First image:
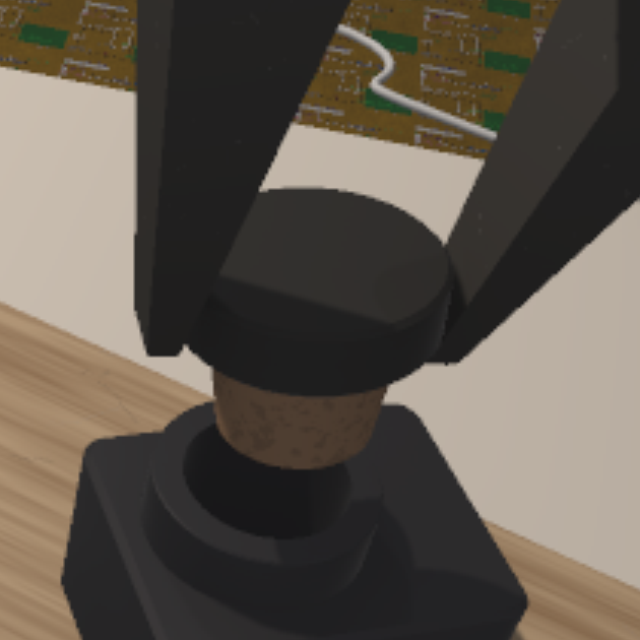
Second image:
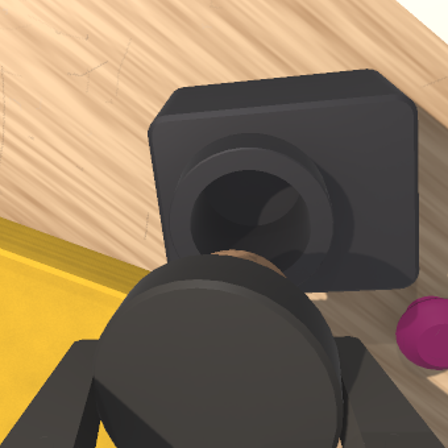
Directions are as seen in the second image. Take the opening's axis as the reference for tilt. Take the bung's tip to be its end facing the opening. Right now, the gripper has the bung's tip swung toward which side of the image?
Right

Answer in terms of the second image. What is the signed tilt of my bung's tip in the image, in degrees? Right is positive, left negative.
6°

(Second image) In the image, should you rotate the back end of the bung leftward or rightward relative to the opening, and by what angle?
Rightward, 6°

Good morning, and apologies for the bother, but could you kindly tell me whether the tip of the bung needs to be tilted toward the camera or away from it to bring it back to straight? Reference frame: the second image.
Toward

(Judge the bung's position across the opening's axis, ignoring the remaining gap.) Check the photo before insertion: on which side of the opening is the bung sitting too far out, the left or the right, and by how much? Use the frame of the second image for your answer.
The left, 2 mm

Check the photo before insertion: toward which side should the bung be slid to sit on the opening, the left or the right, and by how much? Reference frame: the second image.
The right, 2 mm

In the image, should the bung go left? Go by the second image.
No

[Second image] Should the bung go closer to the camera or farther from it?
Closer
